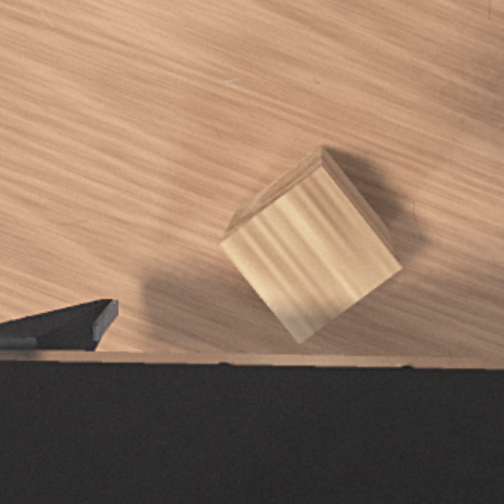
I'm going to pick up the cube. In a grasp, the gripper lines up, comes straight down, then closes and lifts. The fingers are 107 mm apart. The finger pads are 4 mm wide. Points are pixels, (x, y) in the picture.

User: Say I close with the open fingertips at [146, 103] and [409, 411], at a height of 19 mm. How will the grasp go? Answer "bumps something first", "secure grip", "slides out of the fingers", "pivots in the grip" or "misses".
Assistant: secure grip
